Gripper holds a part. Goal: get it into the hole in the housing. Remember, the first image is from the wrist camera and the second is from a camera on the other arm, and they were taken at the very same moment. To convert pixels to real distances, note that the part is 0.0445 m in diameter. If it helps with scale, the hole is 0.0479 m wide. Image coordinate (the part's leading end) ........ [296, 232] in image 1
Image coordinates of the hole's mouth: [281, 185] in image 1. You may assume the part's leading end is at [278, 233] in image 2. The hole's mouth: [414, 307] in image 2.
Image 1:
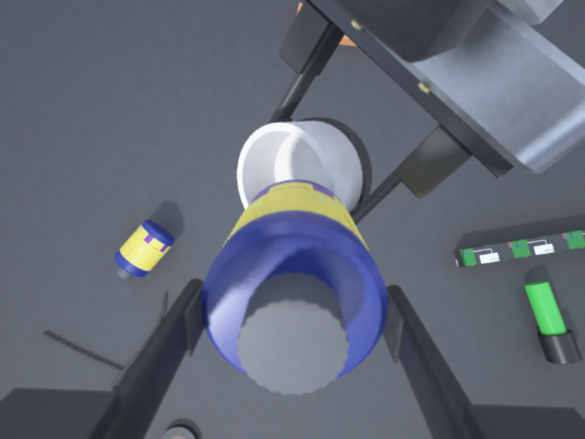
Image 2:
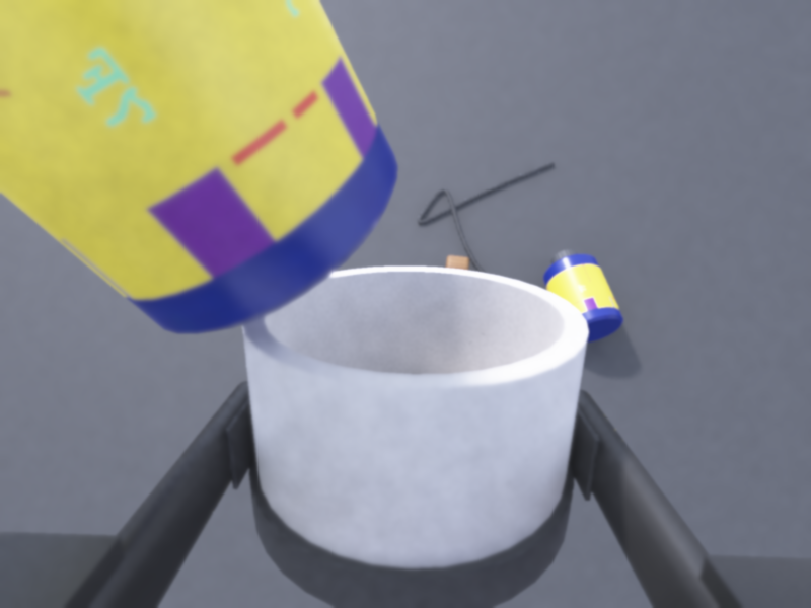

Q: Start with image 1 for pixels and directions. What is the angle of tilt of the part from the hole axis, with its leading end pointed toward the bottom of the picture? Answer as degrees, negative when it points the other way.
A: -13

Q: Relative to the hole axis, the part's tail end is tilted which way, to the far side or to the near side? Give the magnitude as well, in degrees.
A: near side, 32 deg

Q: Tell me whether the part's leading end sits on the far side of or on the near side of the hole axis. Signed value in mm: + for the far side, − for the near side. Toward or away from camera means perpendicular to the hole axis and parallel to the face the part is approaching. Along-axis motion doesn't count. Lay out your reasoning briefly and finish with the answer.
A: Image 1: leading end at [296, 232], hole at [281, 185]
Image 2: leading end at [278, 233], hole at [414, 307]
Let g be the gap along the axis, d the offset away from image 1's camera, and s the offset downward in image 1
s ≈ 20.8 mm
In image 1 it looks -0.4 mm out along the axis: 0.64 g + 0.77 d - 0.08 s = -0.4
In image 2 it looks 11.4 mm out along the axis: 0.94 g + 0.3 d + 0.13 s = 11.4
Solving: g = 11.9 mm, d = -8.2 mm
Answer: -8.2

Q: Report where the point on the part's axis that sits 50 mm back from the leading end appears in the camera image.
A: [294, 294]

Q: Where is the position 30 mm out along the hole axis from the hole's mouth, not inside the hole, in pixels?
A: [232, 200]

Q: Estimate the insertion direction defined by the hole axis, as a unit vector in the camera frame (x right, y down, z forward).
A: [0.58, -0.26, 0.77]

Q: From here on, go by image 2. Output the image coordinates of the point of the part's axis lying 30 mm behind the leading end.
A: [132, 44]

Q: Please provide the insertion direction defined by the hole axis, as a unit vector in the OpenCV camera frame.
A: [-0.02, 0.95, 0.32]

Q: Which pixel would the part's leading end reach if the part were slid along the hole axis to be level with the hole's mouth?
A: [283, 301]

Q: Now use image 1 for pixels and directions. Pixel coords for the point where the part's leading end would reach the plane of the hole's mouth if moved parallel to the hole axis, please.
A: [311, 225]

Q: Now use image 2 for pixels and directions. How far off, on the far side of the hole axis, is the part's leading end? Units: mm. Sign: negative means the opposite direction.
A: 4.5
